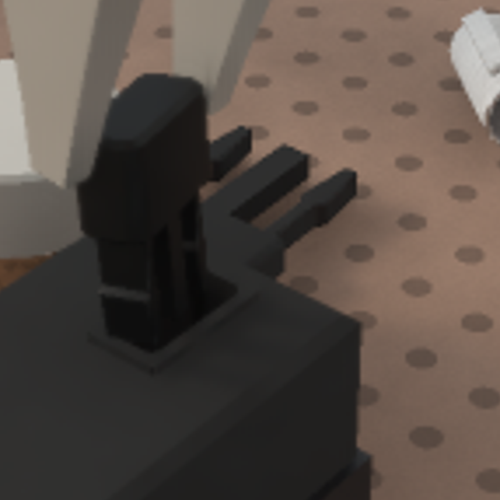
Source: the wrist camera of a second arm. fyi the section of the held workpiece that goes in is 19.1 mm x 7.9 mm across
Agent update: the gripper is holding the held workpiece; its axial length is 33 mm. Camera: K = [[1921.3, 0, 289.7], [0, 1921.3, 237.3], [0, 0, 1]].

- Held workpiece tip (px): (158, 311)
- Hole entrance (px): (175, 309)
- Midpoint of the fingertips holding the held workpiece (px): (132, 141)
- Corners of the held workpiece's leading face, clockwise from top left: (160, 278), (208, 287), (155, 345), (106, 336)
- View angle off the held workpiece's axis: 59°
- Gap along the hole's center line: 2.1 mm
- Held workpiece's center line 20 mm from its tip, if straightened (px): (154, 196)
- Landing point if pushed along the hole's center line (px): (158, 322)
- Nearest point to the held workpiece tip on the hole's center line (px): (175, 298)
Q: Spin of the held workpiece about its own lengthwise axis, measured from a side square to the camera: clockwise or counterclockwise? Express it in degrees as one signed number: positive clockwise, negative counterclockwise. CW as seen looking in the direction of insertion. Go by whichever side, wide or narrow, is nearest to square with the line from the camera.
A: 30
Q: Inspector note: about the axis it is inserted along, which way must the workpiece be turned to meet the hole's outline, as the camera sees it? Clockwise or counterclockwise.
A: clockwise
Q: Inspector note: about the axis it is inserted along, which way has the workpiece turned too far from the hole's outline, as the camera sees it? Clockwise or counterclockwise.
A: counterclockwise
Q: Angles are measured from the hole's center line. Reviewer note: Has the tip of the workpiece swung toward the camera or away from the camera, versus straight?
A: The tip has swung 7° toward the camera.
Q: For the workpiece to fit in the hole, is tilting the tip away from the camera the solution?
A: Yes
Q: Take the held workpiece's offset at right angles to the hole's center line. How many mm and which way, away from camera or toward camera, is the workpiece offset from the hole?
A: 3.0 mm toward the camera.
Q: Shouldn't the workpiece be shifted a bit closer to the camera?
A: No
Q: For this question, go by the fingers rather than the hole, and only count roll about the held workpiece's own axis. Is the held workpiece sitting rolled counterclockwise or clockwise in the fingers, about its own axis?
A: Counterclockwise
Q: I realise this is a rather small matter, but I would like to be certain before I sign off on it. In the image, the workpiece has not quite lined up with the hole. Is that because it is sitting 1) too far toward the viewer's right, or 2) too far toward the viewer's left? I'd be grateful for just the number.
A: 2
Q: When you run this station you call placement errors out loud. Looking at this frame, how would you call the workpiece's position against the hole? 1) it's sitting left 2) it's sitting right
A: 1
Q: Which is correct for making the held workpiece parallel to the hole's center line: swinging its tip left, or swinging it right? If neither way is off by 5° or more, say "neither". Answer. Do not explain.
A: neither
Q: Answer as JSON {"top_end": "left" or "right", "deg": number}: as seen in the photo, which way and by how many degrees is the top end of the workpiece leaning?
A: {"top_end": "left", "deg": 3}
